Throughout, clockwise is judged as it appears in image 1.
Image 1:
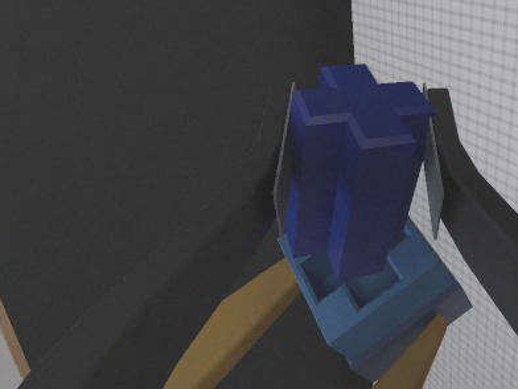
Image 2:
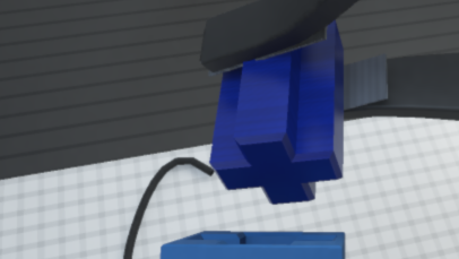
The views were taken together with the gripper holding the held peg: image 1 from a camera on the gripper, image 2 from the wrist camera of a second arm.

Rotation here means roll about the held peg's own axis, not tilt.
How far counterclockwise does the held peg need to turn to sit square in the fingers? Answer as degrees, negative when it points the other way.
-19
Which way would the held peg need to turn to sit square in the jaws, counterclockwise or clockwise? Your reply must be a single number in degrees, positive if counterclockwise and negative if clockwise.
-19
